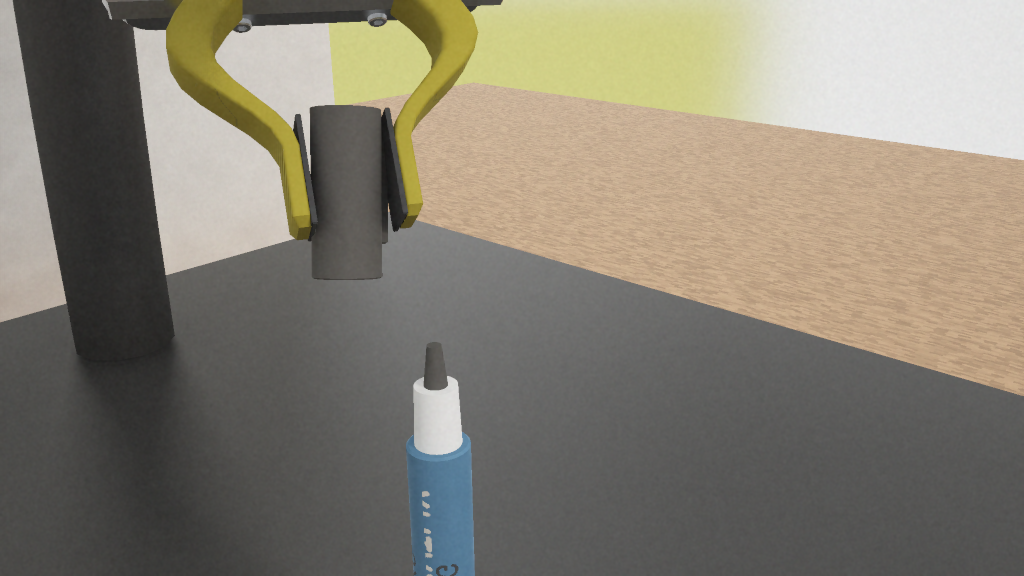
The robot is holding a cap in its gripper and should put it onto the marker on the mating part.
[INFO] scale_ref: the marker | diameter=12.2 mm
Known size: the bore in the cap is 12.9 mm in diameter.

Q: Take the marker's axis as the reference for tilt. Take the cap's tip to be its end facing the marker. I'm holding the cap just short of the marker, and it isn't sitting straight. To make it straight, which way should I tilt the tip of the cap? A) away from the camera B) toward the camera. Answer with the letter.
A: A

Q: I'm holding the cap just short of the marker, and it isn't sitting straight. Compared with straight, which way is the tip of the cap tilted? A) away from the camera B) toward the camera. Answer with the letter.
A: B

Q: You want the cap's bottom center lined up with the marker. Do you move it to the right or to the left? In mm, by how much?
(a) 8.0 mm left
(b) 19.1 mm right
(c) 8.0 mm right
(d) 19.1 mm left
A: b

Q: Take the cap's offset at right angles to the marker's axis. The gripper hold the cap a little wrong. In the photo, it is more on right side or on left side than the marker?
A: Left side

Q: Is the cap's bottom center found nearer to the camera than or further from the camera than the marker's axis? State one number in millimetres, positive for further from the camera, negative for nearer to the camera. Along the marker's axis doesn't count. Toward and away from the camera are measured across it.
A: -5.3
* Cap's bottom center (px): (347, 277)
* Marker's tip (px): (434, 345)
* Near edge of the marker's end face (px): (434, 348)
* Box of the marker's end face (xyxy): [426, 342, 441, 348]
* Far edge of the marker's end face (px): (433, 342)
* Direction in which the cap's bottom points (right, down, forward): [0.00, 1.00, 0.08]
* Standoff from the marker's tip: 20.6 mm
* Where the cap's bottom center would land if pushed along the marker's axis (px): (353, 360)
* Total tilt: 17°
